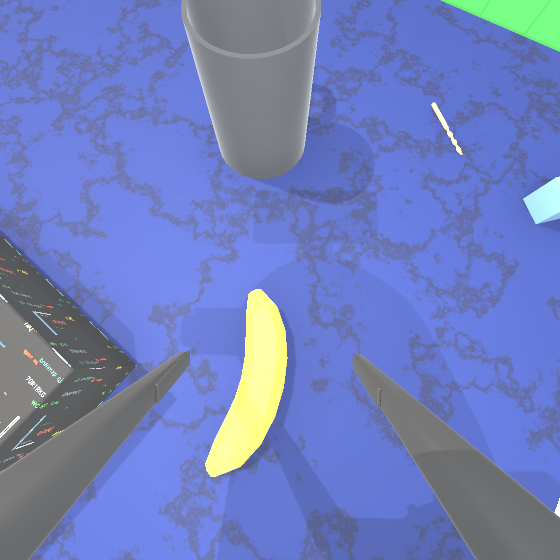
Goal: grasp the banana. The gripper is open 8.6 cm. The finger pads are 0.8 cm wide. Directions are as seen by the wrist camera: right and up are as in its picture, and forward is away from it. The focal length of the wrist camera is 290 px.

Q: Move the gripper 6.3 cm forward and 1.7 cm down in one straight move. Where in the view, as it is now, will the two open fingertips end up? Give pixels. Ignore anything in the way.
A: (216, 357) and (331, 359)

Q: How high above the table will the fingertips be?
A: -0.7 cm

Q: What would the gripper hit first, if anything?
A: The table

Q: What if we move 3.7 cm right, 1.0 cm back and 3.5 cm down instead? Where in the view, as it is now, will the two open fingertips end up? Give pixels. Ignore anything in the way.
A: (259, 433) and (432, 436)

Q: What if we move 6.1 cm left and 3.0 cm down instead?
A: (75, 415) and (238, 417)
